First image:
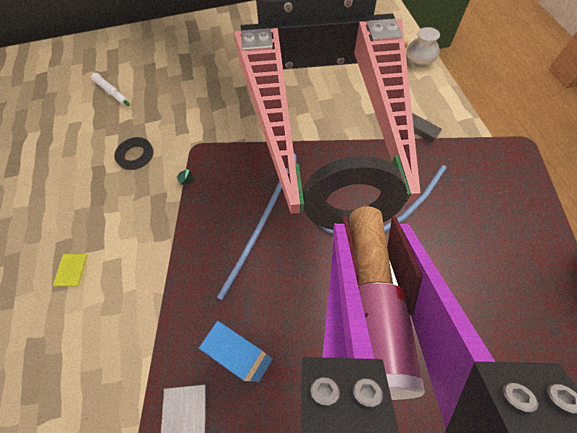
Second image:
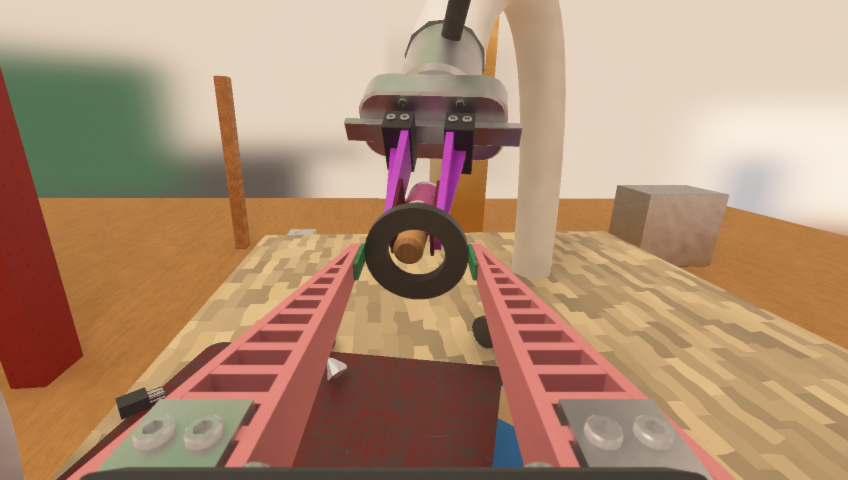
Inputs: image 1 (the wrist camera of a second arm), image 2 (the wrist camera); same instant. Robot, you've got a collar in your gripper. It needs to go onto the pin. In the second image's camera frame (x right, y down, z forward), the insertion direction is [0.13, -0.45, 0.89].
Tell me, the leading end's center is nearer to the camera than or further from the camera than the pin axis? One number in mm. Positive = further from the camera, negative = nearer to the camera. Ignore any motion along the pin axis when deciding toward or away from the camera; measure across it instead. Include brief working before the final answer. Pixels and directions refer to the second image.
The second image: leading end at [417, 249], pin at [407, 253]
The first image: leading end at [354, 203], pin at [365, 212]
Let g be the gap along the axis, d the offset away from the second image's camera, and s the offset to the right in the second image
s ≈ 3.7 mm
In the second image it looks -2.7 mm out along the axis: 0.51 g + 0.86 d - 0.02 s = -2.7
In the first image it looks 4.6 mm out along the axis: 0.81 g - 0.59 d - 0.04 s = 4.6
Solving: g = 2.5 mm, d = -4.6 mm
So: -4.6
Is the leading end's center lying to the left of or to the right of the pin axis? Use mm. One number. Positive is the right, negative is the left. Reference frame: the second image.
3.7
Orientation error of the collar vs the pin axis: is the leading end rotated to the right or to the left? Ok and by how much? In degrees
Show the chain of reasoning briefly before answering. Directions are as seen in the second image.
Leading end at [417, 249]
10 mm back along its center line: [414, 261]
If it were straight, that would be at [413, 261]
The difference has a component of 0.9 px to the right
At about 2.43 px/mm, that's 0.9 / 2.43 = 0.4 mm
Its tail end leans asin(0.4 / 10) = 2° that way, so its leading end points to the left
So: left, 2°
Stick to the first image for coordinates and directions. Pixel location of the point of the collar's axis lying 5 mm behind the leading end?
[352, 194]
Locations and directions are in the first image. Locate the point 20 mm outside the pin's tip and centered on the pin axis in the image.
[360, 178]
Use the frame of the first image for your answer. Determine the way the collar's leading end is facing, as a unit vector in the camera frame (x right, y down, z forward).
[0.01, 0.81, -0.59]
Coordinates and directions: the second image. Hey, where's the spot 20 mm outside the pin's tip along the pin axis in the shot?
[399, 277]
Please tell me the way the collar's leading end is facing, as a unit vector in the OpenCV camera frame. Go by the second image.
[0.09, -0.45, 0.89]
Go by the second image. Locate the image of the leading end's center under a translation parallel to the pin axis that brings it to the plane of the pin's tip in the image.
[418, 247]
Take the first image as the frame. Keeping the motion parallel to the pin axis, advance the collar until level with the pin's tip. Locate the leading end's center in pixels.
[354, 208]
